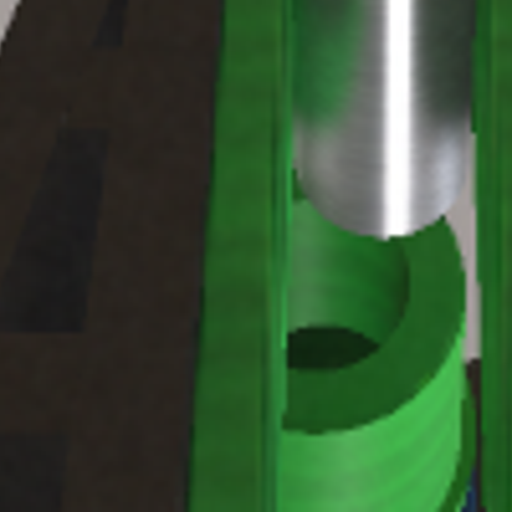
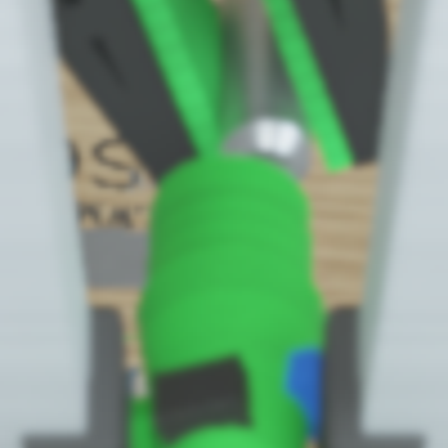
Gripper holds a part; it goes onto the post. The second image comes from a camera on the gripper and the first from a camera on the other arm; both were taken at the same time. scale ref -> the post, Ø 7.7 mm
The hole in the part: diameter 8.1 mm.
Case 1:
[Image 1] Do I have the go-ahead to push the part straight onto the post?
Not yet. Shift the part 2.8 mm right and 1.2 mm to the far side. Then slide it straight on.

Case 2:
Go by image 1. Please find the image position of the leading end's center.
(319, 282)

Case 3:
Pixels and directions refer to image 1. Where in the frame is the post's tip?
(382, 175)

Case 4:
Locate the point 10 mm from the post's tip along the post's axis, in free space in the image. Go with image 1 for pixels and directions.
(381, 308)

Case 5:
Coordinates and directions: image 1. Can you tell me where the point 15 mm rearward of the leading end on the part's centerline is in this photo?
(321, 469)

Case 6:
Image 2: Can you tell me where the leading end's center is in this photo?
(230, 216)

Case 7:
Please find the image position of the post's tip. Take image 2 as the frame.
(266, 170)

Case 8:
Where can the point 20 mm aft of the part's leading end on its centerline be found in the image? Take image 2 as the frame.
(230, 398)

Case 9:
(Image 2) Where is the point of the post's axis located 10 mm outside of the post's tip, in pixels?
(268, 252)

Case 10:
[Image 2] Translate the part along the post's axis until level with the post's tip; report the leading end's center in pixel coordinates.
(229, 167)

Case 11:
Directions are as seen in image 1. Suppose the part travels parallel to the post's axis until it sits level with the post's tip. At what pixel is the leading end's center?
(318, 201)
